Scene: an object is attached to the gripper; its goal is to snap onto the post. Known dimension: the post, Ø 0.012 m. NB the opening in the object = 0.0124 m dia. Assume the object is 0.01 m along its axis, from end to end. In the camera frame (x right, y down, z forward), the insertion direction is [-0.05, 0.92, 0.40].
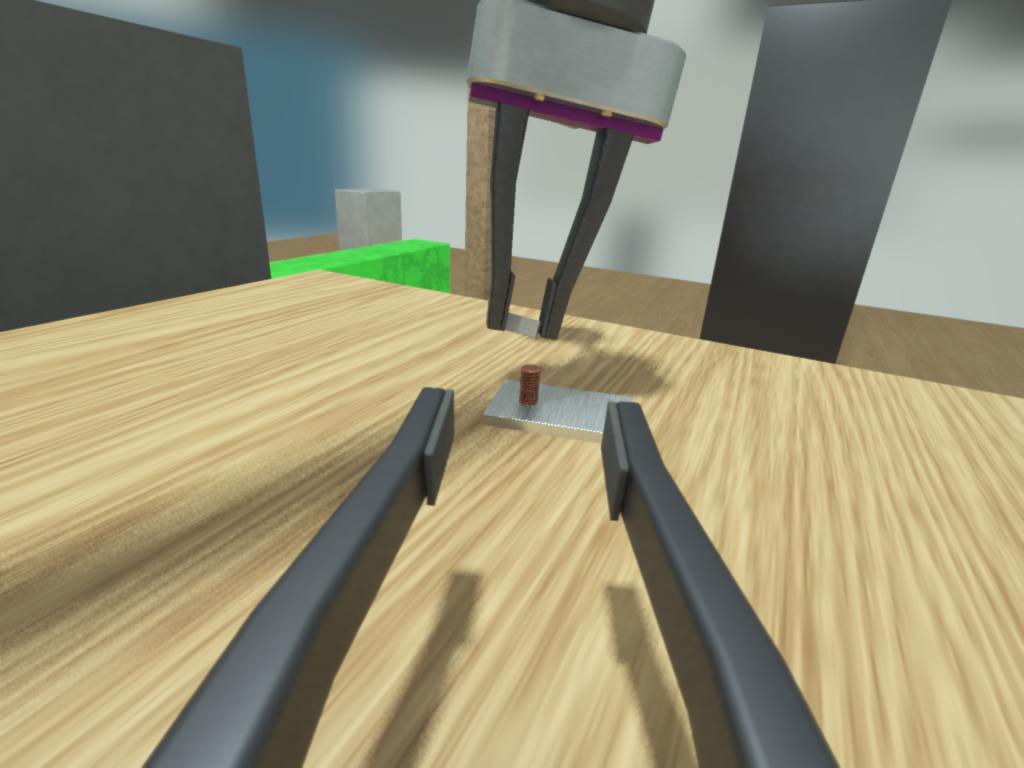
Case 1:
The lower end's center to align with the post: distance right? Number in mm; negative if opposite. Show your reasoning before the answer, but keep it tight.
Lower end at (520, 334), post at (530, 367)
Gap along the axis ≈ 20.4 mm
Pushed straight on, it lands at (517, 366)
Its miss has a component of 12.9 px left
Scale that way ≈ 1.68 px/mm
Offset = 12.9 / 1.68 = 7.7 mm
Final answer: +7.7

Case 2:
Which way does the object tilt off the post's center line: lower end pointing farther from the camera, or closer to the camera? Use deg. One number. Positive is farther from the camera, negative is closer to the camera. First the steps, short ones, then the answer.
Lower end at (520, 334)
10 mm back along its center line: (524, 317)
If it were straight, that would be at (521, 317)
The difference has a component of 1.4 px farther from the camera
At about 0.48 px/mm, that's 1.4 / 0.48 = 2.9 mm
Its top leans asin(2.9 / 10) = 17° that way, so its lower end points closer to the camera
Final answer: -17

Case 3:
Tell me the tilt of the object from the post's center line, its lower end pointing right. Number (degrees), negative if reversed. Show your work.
Lower end at (520, 334)
10 mm back along its center line: (524, 317)
If it were straight, that would be at (521, 317)
The difference has a component of 3.5 px right
At about 1.73 px/mm, that's 3.5 / 1.73 = 2.0 mm
Its top leans asin(2.0 / 10) = 12° that way, so its lower end points left
Final answer: -12

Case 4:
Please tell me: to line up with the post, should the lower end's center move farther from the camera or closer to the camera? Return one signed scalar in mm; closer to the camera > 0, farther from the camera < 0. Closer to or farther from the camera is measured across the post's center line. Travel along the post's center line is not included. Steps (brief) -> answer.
Lower end at (520, 334), post at (530, 367)
Gap along the axis ≈ 20.4 mm
Pushed straight on, it lands at (517, 366)
Its miss has a component of 0.3 px farther from the camera
Scale that way ≈ 0.61 px/mm
Offset = 0.3 / 0.61 = 0.5 mm
Final answer: +0.5
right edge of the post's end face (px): (540, 368)
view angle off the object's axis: 89 degrees
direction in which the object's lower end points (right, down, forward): [-0.26, 0.96, 0.11]
